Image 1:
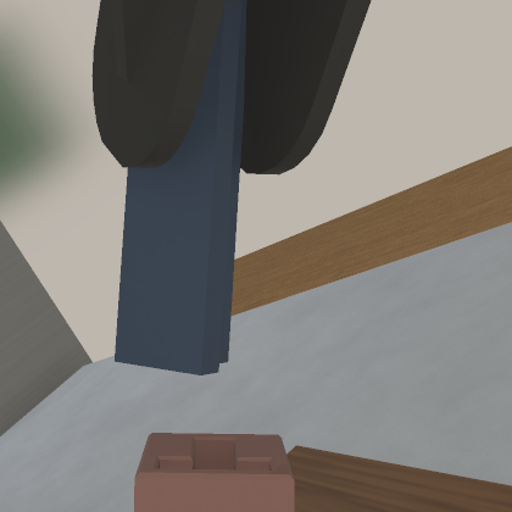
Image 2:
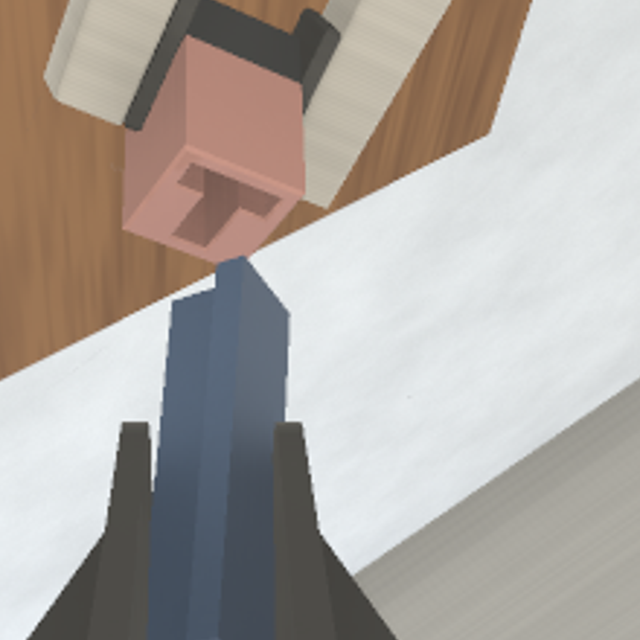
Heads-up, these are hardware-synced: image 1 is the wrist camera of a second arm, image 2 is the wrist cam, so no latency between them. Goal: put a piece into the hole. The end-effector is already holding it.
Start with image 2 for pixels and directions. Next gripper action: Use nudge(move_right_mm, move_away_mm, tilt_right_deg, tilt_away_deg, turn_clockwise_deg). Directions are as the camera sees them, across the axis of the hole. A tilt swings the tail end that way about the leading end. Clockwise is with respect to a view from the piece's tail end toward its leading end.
nudge(-1.1, -4.2, 4, 0, -32)
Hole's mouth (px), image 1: (214, 451)
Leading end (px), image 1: (185, 363)
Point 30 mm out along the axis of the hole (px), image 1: (218, 144)
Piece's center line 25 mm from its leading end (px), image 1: (201, 120)
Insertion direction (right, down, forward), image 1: [-0.01, 1.00, -0.01]
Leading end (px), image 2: (223, 298)
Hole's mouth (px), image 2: (212, 213)
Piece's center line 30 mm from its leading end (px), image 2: (205, 544)
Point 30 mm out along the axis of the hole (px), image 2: (212, 449)
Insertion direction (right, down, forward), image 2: [0.00, -0.84, 0.54]
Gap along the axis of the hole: 8.0 mm
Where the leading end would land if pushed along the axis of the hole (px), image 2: (223, 240)
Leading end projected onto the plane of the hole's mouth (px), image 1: (184, 442)
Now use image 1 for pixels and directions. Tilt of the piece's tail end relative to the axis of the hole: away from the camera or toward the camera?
Away
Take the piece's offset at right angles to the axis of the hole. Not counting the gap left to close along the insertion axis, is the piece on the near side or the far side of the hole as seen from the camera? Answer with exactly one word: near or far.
far
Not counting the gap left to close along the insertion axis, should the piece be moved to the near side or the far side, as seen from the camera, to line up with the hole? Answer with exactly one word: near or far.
near
